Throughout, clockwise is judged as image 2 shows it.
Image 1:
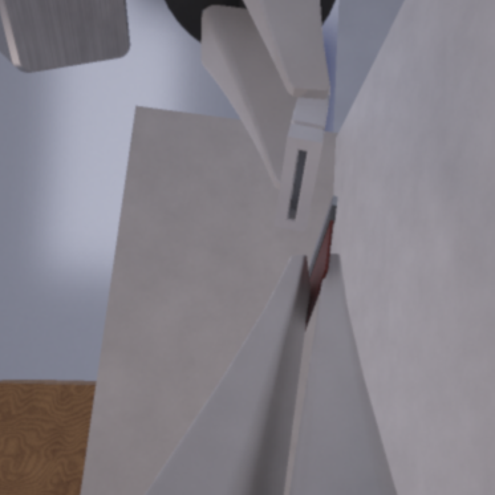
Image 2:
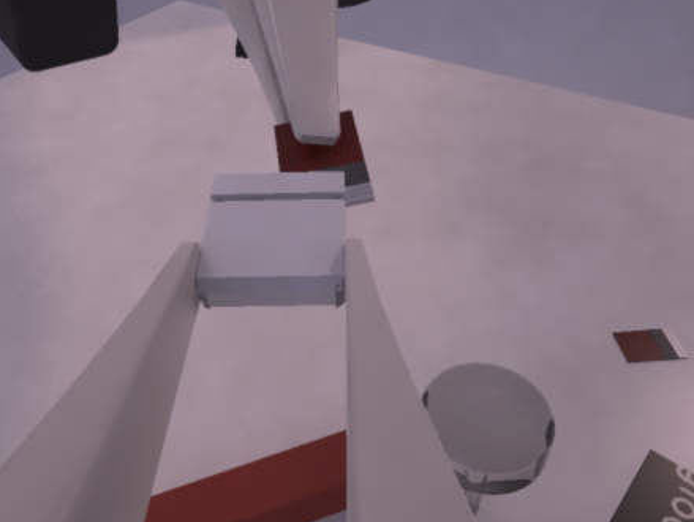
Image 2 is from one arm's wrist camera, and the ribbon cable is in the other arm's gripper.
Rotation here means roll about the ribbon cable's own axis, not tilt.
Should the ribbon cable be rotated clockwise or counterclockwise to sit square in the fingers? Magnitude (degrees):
clockwise, 21.6 degrees
